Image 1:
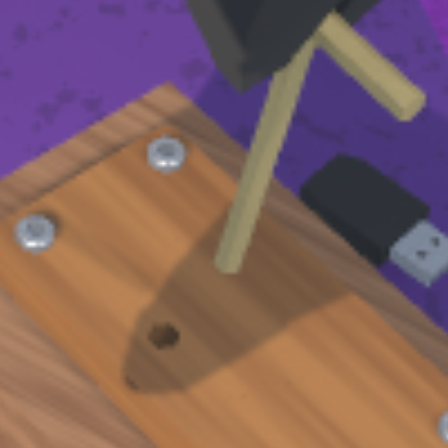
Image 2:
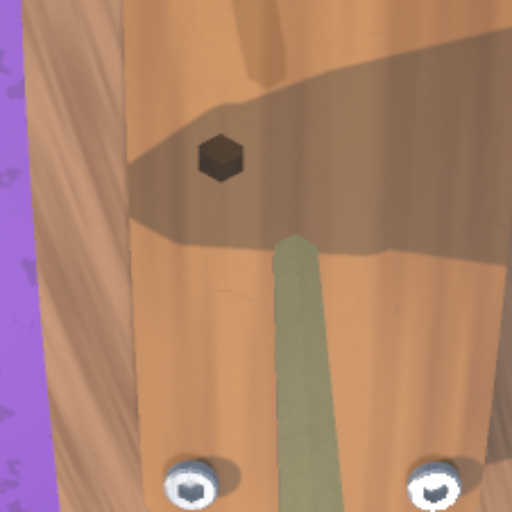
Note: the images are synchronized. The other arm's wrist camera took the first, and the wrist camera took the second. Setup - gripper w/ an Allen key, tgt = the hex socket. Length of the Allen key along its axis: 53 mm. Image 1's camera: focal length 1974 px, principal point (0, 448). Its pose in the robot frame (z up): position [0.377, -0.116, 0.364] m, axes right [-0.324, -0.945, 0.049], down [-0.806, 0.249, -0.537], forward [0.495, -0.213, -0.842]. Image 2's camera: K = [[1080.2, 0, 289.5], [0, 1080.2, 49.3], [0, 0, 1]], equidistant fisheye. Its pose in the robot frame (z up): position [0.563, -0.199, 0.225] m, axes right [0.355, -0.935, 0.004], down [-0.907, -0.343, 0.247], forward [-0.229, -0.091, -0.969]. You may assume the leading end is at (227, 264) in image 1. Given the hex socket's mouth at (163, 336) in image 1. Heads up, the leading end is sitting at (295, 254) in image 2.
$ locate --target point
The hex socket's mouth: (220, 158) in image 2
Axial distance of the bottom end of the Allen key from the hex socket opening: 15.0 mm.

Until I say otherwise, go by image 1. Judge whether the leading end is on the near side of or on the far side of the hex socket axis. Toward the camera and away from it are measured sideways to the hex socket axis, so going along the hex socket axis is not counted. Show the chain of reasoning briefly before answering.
Image 1: leading end at (227, 264), hex socket at (163, 336)
Image 2: leading end at (295, 254), hex socket at (220, 158)
Let g be the gap along the axis, d the offset away from image 1's camera, and s the offset to the right in image 1
s ≈ 6.8 mm
In image 1 it looks 11.8 mm out along the axis: 0.59 g + 0.8 d - 0.02 s = 11.8
In image 2 it looks 7.0 mm out along the axis: 0.35 g - 0.69 d + 0.64 s = 7.0
Solving: g = 15.1 mm, d = 3.8 mm
Answer: far side
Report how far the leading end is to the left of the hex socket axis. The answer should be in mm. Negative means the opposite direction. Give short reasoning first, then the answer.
Leading end at (227, 264), hex socket at (163, 336)
Gap along the axis ≈ 15.0 mm
Pushed straight in, it lands at (212, 326)
Its miss has a component of 45.6 px right
Scale that way ≈ 6.75 px/mm
Offset = 45.6 / 6.75 = 6.8 mm
Answer: -6.8
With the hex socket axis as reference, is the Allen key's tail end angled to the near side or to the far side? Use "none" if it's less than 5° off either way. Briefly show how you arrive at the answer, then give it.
If it were straight, the Allen key would be seen about 39° from end-on
It's seen about 38° from end-on
Its tail end leans 39 - 38 = 1° to the near side, so its leading end points to the far side
Answer: none
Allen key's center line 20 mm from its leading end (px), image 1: (256, 176)
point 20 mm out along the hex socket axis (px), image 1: (180, 252)
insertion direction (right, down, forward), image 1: [-0.05, 0.54, 0.84]
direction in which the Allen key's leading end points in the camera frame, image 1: [-0.10, 0.51, 0.85]
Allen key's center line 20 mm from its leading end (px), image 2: (303, 392)
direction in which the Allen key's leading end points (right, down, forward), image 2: [-0.02, -0.30, 0.95]
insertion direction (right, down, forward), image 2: [0.00, -0.25, 0.97]
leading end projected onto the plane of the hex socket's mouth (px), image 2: (293, 189)
